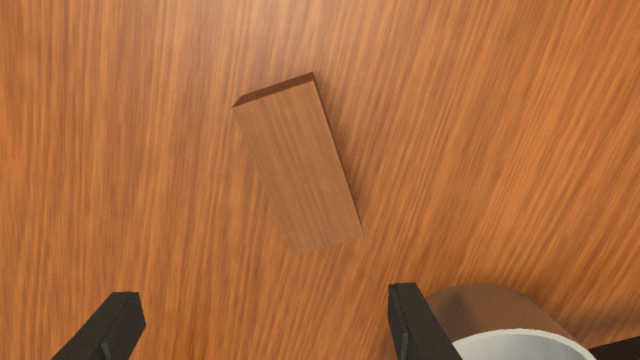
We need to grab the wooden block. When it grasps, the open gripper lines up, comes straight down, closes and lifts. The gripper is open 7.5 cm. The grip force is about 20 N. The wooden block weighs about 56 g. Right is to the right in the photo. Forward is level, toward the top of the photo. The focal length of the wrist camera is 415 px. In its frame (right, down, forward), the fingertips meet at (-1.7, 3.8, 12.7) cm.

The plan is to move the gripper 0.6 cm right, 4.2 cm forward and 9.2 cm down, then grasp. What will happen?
It's held firmly, and lifts cleanly.
